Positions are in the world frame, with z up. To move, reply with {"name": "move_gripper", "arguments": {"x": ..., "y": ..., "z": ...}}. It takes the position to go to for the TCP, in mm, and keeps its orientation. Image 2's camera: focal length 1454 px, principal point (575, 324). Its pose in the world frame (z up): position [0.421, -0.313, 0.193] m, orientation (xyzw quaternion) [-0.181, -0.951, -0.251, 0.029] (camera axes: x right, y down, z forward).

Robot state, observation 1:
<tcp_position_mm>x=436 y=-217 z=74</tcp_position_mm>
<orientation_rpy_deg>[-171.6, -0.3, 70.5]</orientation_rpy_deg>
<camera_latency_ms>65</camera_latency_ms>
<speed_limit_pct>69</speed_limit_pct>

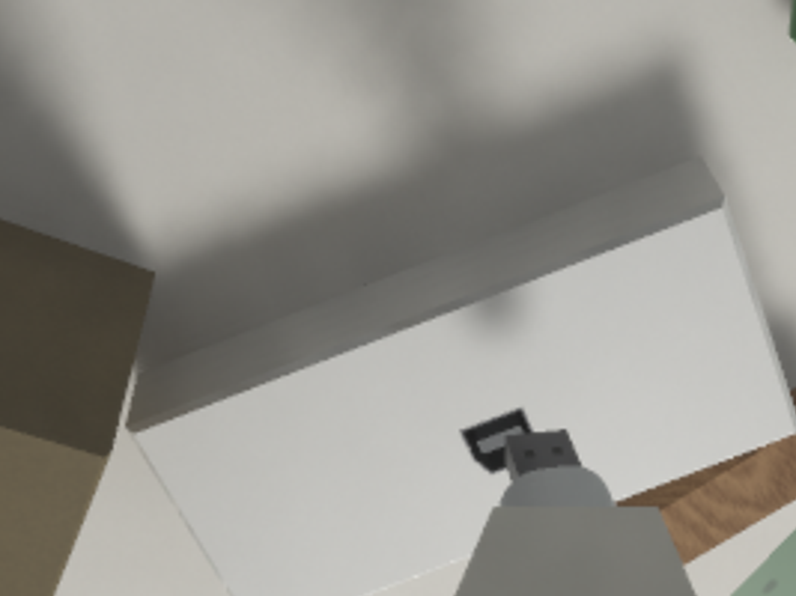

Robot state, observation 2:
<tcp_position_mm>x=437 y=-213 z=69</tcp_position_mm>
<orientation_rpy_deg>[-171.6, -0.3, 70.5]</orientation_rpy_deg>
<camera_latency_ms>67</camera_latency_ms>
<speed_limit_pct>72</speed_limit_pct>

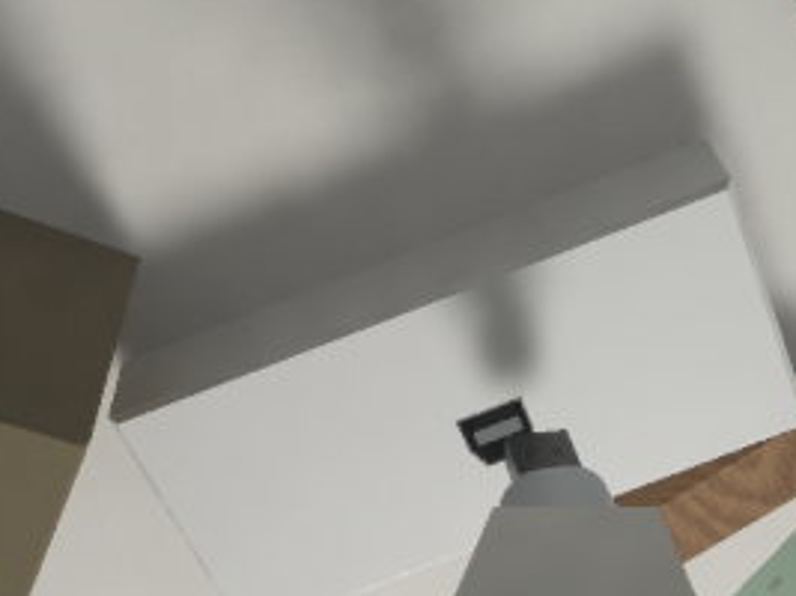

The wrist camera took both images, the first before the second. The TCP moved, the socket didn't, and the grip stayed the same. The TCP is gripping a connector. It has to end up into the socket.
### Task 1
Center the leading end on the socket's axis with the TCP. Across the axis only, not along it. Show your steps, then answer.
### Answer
Now at x=437 y=-213 z=69
Move by x=4 y=0 z=0
x: 437 + 4 = 441
y: -213 + 0 = -213
z: 69 + 0 = 69
Final answer: {"name": "move_gripper", "arguments": {"x": 441, "y": -213, "z": 69}}
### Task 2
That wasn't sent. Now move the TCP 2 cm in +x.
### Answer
{"name": "move_gripper", "arguments": {"x": 457, "y": -213, "z": 69}}
